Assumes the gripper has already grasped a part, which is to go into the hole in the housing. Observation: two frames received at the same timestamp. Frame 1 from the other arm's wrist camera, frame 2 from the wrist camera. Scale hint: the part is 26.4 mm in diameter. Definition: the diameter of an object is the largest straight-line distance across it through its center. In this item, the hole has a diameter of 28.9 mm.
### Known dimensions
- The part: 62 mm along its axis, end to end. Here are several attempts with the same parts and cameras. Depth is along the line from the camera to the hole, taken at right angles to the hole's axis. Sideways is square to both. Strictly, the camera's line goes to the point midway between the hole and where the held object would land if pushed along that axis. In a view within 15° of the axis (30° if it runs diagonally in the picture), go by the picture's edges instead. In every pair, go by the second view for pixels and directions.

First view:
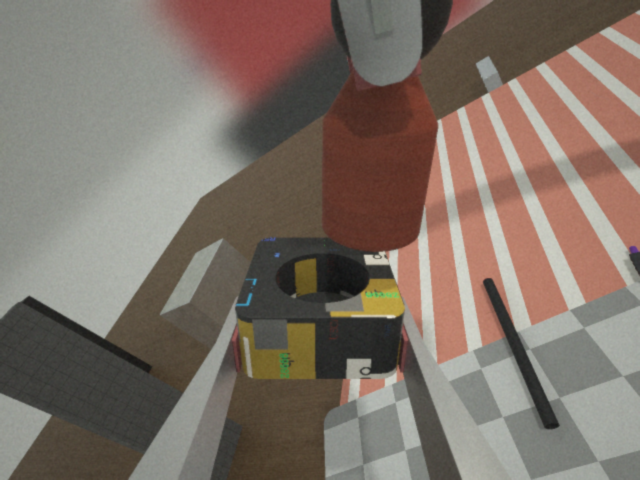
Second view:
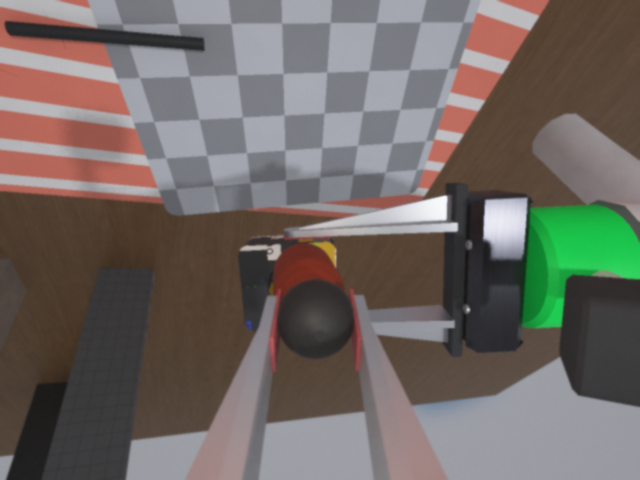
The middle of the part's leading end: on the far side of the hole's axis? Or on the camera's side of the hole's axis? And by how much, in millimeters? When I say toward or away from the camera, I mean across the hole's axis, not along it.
Camera's side, 14 mm
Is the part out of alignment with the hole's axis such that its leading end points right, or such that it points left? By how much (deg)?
Left, 6 deg
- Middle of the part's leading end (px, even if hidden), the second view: [303, 271]
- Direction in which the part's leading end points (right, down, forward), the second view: [-0.12, -0.19, 0.97]

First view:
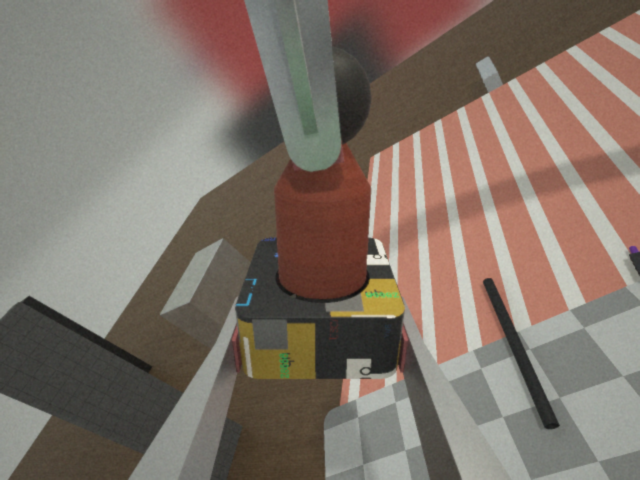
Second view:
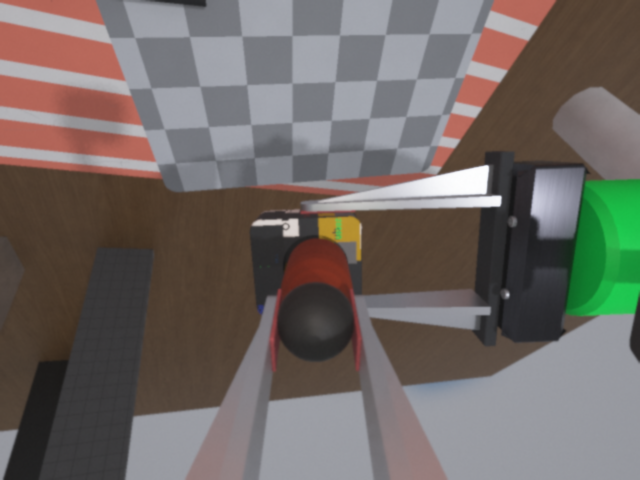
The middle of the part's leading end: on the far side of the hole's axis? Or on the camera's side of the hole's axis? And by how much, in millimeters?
0 mm
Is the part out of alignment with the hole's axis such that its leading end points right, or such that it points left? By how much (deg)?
Right, 1 deg
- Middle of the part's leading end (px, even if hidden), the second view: [317, 266]
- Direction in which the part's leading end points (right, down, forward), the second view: [0.01, -0.26, 0.97]

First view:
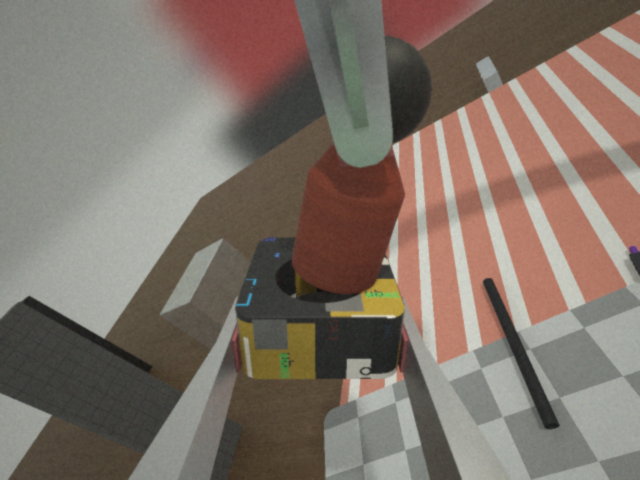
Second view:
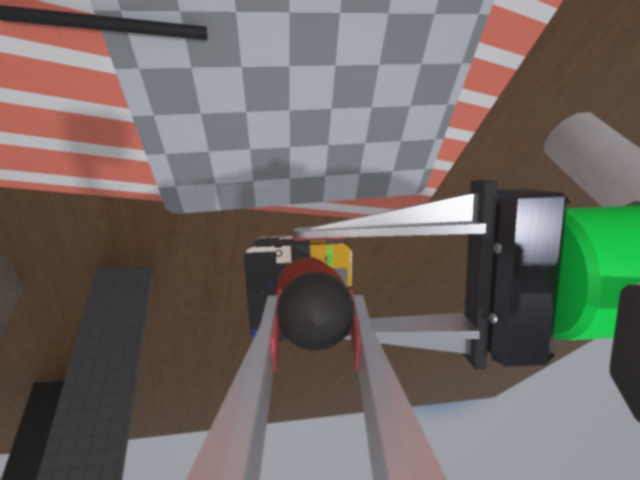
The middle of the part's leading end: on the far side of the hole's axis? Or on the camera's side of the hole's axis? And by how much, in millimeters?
Camera's side, 4 mm
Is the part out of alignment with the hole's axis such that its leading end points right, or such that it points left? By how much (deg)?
Left, 3 deg
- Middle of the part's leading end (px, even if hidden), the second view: [307, 286]
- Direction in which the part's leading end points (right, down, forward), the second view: [-0.09, -0.01, 1.00]

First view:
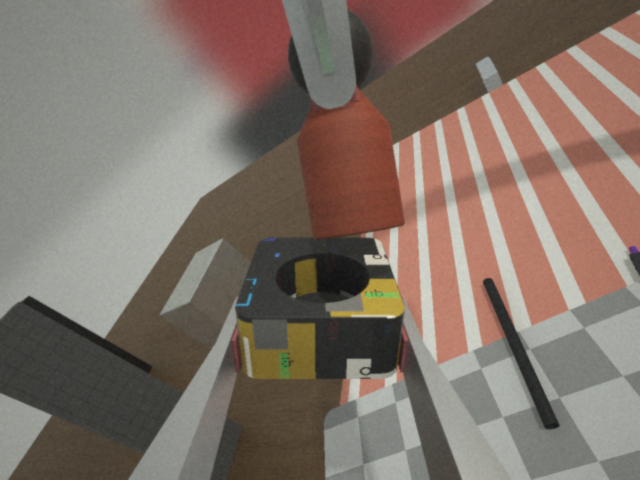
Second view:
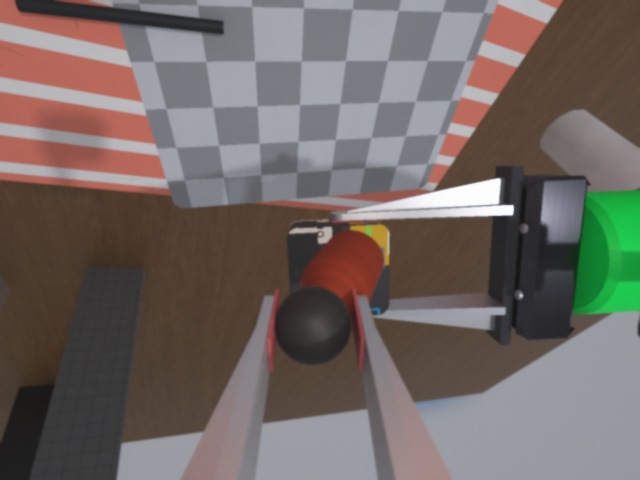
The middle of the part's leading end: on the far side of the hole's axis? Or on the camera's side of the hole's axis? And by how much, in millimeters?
Camera's side, 9 mm
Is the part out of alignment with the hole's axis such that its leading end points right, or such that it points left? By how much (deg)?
Right, 25 deg
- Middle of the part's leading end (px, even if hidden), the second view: [353, 258]
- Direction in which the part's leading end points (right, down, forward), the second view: [0.33, -0.36, 0.87]

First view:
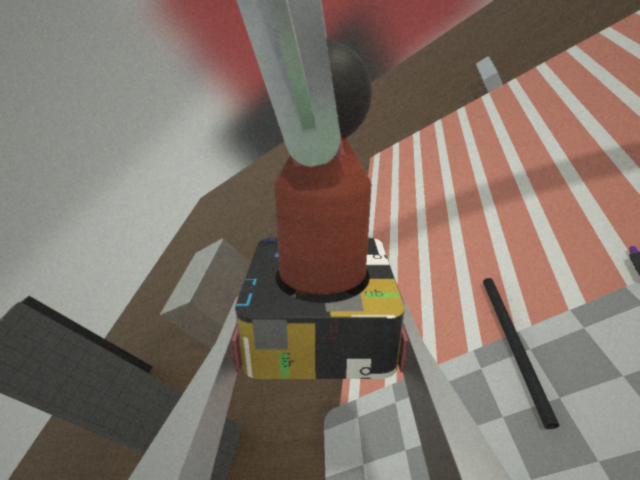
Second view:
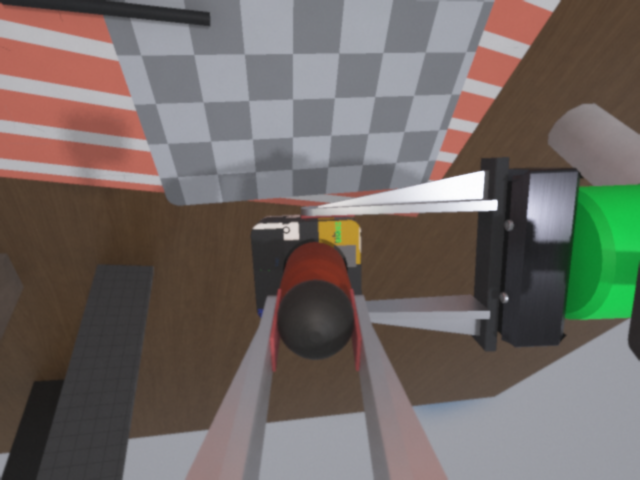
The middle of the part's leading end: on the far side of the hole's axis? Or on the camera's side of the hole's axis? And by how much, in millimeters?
0 mm
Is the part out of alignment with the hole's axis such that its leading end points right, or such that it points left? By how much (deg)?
0 deg
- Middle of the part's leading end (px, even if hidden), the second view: [315, 270]
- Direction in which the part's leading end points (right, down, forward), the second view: [-0.01, -0.20, 0.98]
